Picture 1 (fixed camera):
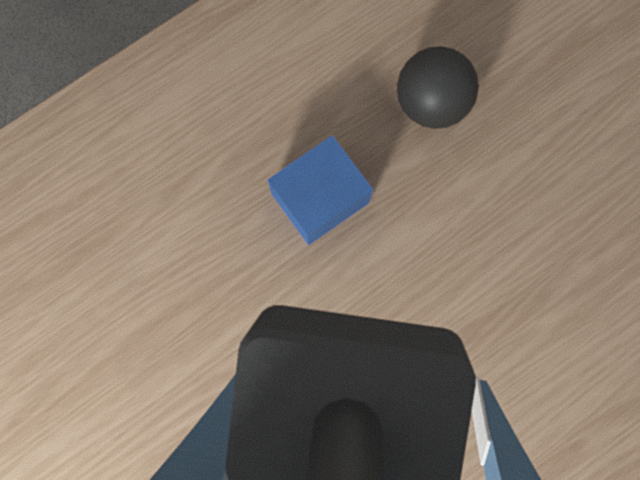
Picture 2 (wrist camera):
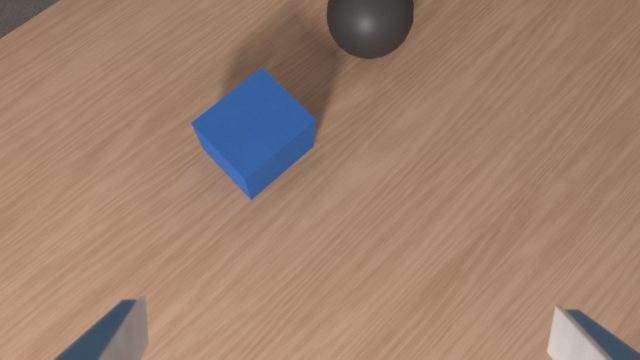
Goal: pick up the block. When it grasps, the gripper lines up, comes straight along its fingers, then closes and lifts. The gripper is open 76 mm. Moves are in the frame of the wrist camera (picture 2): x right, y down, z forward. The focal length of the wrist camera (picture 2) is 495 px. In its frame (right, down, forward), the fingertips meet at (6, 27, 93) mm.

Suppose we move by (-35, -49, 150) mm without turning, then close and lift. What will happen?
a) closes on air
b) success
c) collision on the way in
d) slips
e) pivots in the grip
b

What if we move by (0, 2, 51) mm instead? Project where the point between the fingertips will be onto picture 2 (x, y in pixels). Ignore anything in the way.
(340, 280)

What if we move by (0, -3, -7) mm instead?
(354, 317)
